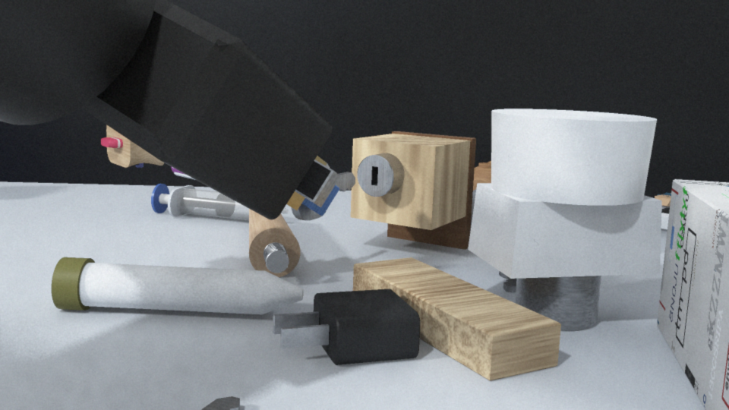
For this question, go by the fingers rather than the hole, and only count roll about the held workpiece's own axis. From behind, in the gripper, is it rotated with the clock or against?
against
